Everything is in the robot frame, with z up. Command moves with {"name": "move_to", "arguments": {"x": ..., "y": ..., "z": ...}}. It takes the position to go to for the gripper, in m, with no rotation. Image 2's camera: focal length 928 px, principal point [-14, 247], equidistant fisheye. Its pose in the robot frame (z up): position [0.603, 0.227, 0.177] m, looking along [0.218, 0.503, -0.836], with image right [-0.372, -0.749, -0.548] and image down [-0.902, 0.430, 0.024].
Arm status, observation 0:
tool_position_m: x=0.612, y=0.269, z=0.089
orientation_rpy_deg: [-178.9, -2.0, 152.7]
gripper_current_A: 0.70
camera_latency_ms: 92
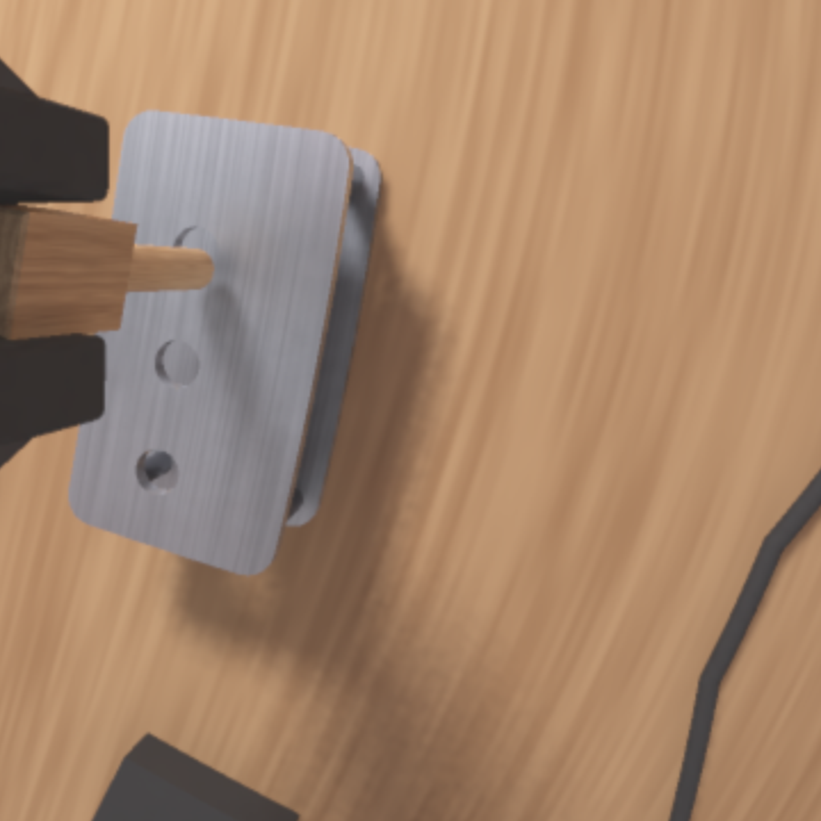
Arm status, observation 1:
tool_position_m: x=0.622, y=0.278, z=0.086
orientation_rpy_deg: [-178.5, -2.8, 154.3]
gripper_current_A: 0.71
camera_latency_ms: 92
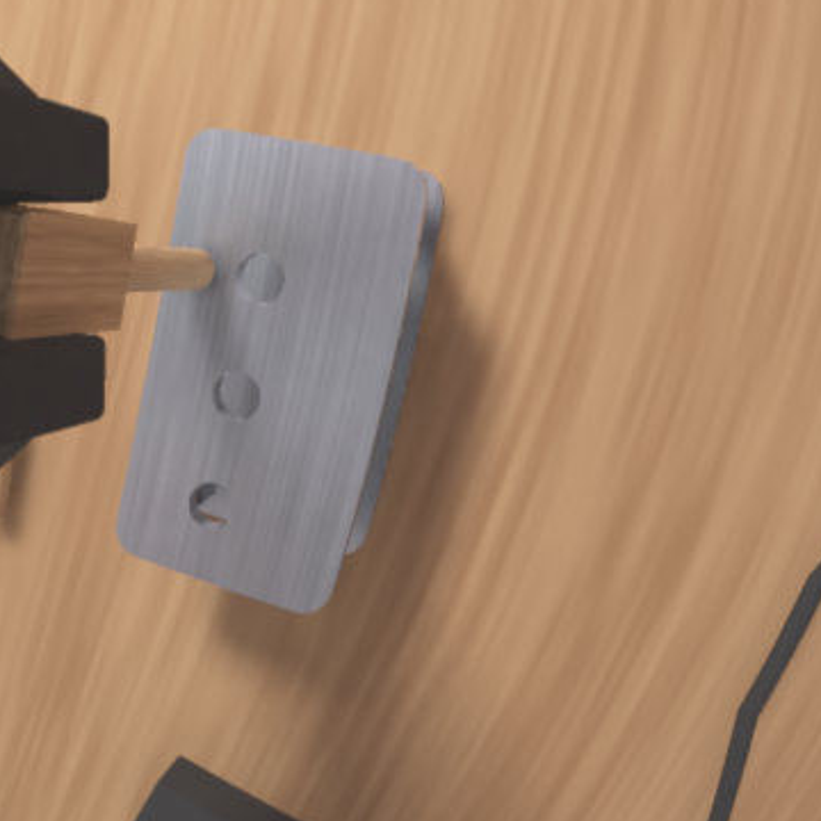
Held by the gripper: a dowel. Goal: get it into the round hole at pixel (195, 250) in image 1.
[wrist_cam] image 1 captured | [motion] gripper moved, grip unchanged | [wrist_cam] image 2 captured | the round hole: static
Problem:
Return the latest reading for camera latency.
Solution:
92 ms

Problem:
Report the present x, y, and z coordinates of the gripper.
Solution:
x=0.622, y=0.278, z=0.086
